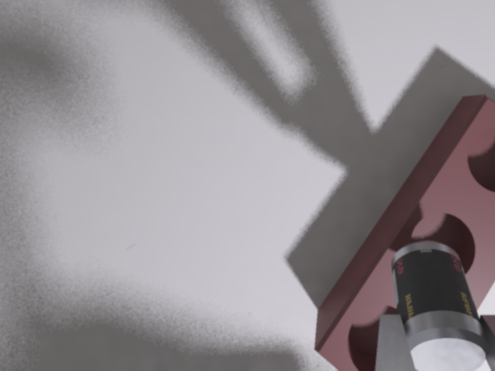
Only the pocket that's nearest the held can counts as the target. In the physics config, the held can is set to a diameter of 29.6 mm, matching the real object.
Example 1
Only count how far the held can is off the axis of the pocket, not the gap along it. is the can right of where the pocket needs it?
no
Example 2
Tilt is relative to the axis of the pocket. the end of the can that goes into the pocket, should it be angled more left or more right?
left
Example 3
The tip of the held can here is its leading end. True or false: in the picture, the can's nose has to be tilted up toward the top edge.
False
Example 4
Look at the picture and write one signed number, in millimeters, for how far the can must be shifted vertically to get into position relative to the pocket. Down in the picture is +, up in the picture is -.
+1 mm
